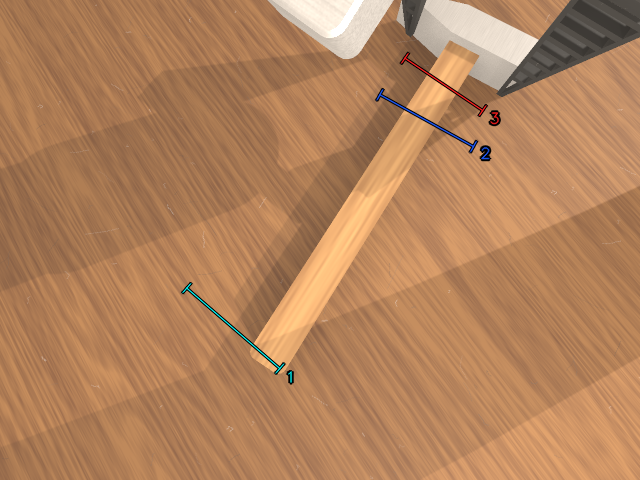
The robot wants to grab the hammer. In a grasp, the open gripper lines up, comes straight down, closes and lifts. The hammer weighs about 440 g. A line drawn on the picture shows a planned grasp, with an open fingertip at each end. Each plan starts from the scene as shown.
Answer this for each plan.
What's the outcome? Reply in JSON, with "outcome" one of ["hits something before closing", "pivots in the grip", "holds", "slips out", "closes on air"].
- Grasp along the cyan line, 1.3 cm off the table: {"outcome": "hits something before closing"}
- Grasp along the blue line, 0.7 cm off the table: {"outcome": "slips out"}
